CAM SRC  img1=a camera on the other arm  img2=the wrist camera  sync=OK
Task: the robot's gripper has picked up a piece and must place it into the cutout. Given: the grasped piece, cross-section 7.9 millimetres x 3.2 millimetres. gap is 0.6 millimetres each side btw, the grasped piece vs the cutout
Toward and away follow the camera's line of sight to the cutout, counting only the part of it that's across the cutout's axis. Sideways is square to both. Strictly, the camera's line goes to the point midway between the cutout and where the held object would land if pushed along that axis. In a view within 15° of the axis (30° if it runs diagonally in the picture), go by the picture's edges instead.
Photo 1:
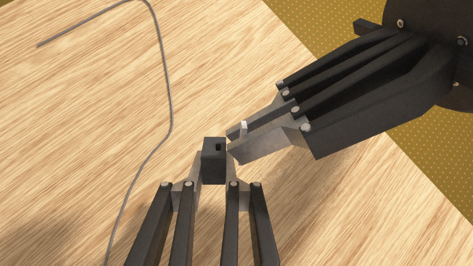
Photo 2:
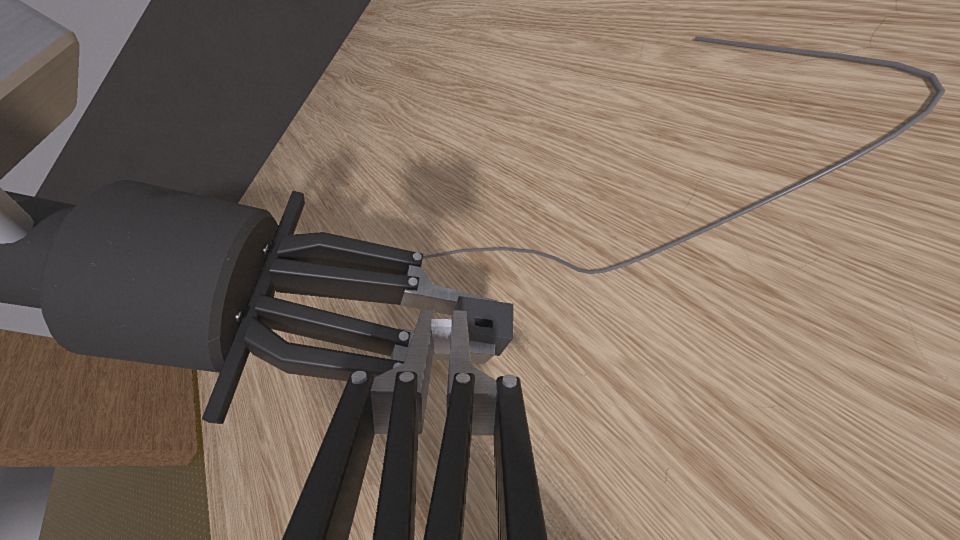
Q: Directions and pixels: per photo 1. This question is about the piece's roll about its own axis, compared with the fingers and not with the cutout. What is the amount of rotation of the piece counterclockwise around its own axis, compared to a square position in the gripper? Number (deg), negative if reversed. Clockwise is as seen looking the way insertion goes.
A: 0
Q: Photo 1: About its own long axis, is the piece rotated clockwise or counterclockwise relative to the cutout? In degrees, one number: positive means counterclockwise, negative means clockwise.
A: 3
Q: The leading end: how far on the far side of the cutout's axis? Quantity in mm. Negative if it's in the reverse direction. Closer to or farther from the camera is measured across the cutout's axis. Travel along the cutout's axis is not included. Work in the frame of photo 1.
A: -17.6
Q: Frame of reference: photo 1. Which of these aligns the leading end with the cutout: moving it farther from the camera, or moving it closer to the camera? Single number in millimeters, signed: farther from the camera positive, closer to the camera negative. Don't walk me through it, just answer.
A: 17.6
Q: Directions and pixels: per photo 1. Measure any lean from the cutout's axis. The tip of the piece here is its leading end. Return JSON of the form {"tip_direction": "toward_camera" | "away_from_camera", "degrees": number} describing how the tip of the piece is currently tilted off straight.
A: {"tip_direction": "away_from_camera", "degrees": 8}
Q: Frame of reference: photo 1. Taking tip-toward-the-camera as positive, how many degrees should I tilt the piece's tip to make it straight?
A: 8 degrees
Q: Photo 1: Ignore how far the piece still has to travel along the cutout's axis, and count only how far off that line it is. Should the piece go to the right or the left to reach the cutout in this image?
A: The left
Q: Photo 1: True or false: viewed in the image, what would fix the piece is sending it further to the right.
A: False
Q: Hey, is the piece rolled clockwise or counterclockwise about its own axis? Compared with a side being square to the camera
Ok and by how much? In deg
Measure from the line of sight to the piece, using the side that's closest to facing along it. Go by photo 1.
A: Hard to tell from this view: somewhere between 11° clockwise and 28° counterclockwise. A closer look or another angle would help.
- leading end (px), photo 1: (240,161)
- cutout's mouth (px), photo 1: (218,146)
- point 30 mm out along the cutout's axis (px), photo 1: (218,113)
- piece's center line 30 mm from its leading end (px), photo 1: (243,129)
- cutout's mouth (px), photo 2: (483,322)
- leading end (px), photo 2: (443,350)
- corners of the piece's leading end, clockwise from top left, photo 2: (435,346), (452,347), (452,353), (435,353)
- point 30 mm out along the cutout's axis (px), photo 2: (497,296)
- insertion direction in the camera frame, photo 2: [-0.18, 0.48, 0.86]
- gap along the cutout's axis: 0.7 mm
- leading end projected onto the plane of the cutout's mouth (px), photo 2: (443,350)
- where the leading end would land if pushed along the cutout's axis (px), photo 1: (240,162)
